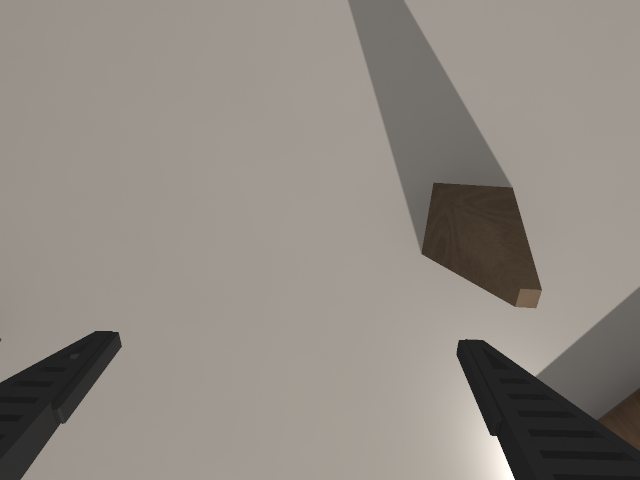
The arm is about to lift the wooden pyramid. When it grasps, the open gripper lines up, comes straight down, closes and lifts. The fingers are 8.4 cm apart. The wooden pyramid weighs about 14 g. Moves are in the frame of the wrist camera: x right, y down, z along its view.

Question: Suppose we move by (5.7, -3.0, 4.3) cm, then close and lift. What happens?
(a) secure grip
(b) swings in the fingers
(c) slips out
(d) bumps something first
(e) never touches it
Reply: a
